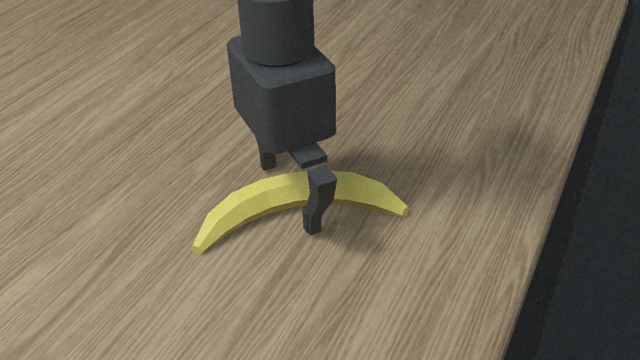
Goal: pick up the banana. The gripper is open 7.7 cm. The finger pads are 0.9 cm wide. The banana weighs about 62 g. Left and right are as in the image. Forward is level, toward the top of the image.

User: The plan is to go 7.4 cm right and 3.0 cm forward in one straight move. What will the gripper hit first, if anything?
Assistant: The banana
